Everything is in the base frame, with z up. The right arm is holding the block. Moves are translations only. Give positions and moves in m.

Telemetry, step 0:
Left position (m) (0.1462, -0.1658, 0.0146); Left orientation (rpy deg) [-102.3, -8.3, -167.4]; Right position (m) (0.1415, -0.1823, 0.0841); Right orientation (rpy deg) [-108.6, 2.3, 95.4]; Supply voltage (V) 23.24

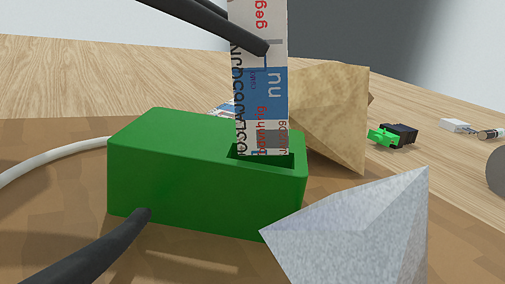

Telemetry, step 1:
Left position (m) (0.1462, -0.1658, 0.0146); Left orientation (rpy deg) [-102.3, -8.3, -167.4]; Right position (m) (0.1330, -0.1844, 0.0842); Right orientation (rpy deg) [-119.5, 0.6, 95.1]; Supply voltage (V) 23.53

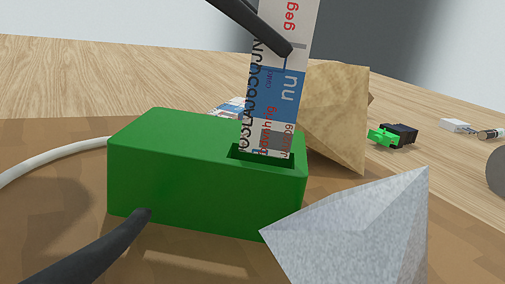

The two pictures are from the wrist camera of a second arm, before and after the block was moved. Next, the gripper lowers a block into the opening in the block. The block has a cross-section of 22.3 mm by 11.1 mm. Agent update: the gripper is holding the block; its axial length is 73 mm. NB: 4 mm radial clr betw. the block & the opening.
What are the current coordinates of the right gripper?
(0.1330, -0.1844, 0.0842)

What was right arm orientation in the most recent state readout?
[-119.5, 0.6, 95.1]

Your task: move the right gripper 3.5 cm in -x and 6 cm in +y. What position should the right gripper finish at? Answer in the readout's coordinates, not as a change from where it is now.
(0.0980, -0.1244, 0.0842)
